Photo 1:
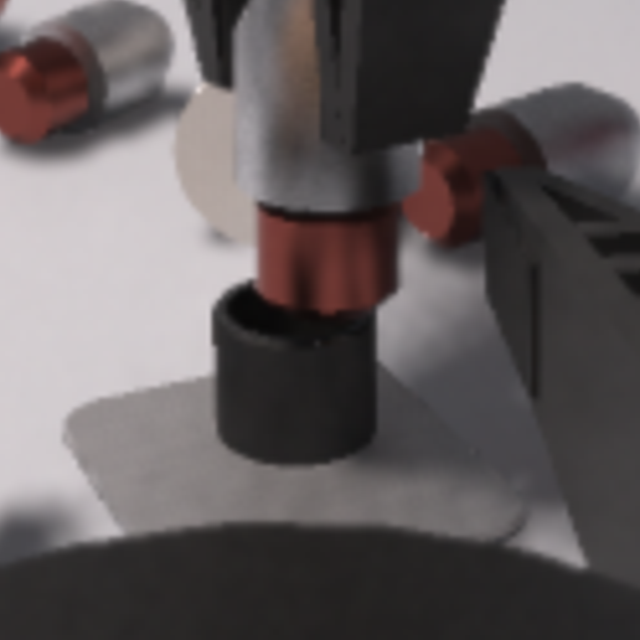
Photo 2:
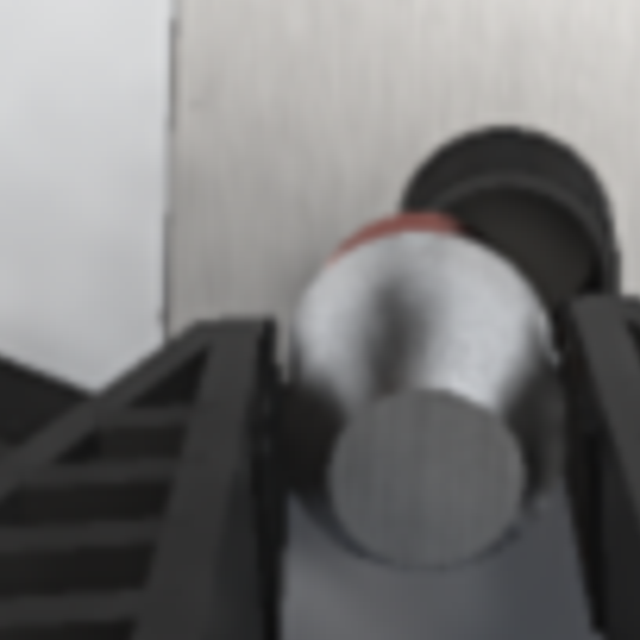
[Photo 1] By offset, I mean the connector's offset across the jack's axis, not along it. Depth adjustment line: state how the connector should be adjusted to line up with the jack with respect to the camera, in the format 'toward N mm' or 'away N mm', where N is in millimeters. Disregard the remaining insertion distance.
away 6 mm
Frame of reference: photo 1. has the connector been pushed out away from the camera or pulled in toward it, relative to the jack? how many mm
pulled in toward the camera, 6 mm
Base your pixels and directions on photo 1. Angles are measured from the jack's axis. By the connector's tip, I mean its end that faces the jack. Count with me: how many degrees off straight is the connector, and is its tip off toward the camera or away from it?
3 degrees, toward the camera.
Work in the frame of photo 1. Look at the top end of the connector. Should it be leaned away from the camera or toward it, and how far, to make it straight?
Toward the camera, 3 degrees
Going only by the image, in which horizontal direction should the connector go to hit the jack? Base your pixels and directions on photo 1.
Leftward
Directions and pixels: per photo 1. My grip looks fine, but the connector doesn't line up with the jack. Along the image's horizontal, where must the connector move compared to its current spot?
To the left of it.
